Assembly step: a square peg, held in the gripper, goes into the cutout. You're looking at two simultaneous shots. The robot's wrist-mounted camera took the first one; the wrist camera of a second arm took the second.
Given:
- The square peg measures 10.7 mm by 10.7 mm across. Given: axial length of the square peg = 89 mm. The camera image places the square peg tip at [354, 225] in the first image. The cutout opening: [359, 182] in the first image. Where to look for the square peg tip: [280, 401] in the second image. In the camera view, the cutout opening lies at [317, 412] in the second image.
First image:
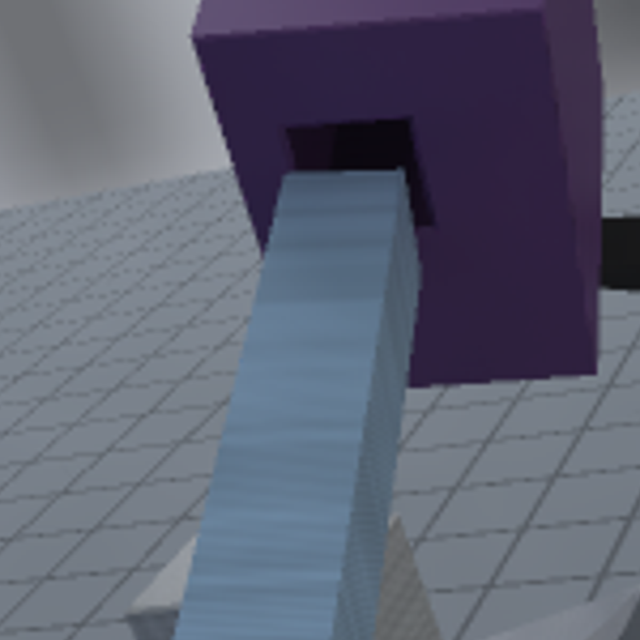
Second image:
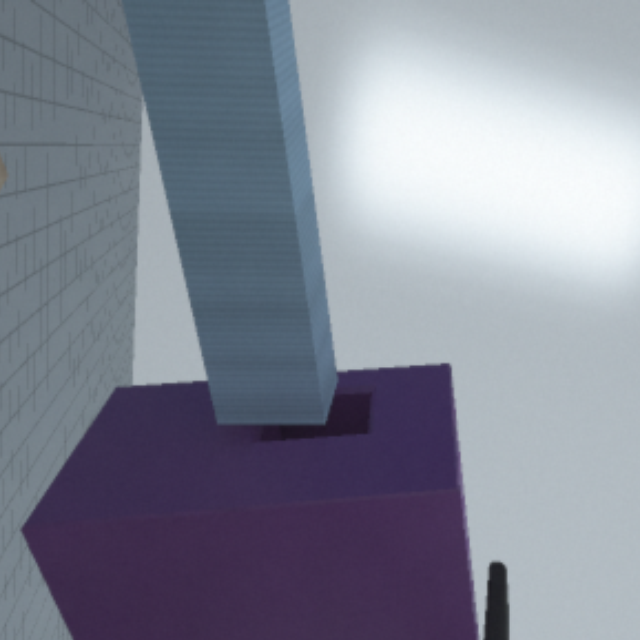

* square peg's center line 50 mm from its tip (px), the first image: [286, 602]
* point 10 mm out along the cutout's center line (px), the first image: [348, 249]
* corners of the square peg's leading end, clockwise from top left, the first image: [284, 174], [403, 169], [421, 274], [308, 279]
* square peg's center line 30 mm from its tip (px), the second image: [223, 74]
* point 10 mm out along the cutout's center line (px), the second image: [297, 318]
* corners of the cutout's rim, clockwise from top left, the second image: [271, 394], [371, 387], [366, 431], [256, 439]
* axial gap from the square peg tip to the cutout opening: 0.9 mm
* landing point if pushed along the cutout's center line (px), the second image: [282, 409]
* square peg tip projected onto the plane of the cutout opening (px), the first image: [355, 219]
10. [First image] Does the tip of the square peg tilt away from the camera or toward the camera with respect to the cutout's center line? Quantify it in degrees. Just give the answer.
away, 3°
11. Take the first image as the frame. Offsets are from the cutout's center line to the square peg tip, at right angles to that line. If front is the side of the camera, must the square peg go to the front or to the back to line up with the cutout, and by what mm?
To the front, 3.9 mm.
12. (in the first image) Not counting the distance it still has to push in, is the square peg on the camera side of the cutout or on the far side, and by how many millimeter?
On the far side, 3.9 mm.
